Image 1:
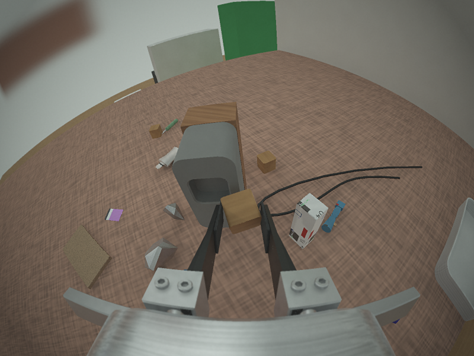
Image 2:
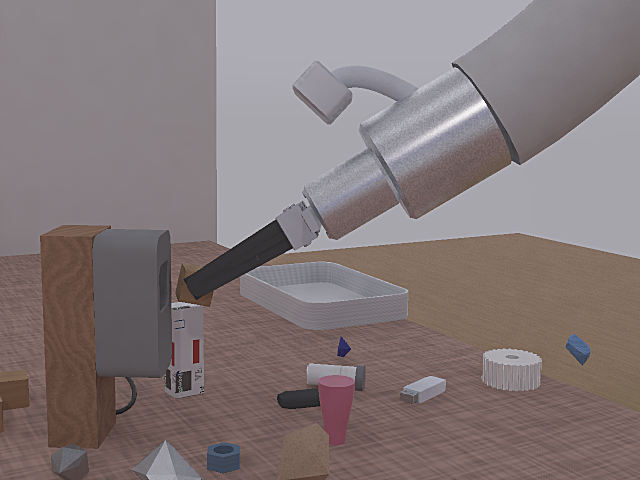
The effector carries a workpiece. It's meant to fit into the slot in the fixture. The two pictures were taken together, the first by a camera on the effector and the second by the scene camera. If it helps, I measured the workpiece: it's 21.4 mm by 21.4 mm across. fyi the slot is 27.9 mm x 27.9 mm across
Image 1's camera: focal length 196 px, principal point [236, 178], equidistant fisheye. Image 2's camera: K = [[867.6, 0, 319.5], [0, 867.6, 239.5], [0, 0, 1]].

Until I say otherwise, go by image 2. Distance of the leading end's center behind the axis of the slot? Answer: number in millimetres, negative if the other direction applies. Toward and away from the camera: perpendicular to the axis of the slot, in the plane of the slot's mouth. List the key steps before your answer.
Image 2: leading end at [180, 282], slot at [164, 286]
Image 1: leading end at [236, 199], slot at [210, 192]
Let g be the gap along the axis, d the offset away from image 2's camera, and s the offset downward in image 2
s ≈ -2.7 mm
In image 2 it looks 10.1 mm out along the axis: 0.98 g + 0.2 d = 10.1
In image 1 it looks 19.2 mm across the axis (right is positive): 1.0 d + 0.07 s = 19.2
Solving: g = 6.3 mm, d = 19.4 mm
=> 19.4
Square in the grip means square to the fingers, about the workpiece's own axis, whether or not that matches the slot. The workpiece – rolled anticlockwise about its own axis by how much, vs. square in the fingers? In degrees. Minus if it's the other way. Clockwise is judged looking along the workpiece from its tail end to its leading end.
4
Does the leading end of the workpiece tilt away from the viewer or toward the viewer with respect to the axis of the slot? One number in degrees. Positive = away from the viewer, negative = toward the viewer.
-20
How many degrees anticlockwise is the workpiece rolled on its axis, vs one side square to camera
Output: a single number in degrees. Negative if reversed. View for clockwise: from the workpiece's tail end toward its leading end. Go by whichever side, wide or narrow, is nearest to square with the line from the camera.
14
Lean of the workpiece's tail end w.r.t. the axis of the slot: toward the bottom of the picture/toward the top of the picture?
Down
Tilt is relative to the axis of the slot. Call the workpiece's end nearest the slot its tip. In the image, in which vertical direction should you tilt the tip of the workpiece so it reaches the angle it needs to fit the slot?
Down
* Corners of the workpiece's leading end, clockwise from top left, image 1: [219, 198], [250, 187], [251, 200], [224, 209]
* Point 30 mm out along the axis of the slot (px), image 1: [205, 229]
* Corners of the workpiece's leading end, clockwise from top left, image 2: [182, 262], [185, 270], [178, 302], [175, 293]
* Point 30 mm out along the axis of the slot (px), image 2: [212, 287]
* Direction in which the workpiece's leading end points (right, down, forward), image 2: [-0.94, -0.19, -0.30]
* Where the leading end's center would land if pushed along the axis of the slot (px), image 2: [170, 282]
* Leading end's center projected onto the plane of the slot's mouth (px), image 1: [237, 192]
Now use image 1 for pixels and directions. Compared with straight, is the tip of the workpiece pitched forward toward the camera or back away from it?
The tip is pitched forward toward the camera.
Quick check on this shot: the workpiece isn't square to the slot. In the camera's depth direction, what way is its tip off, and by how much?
Toward the camera, 9°
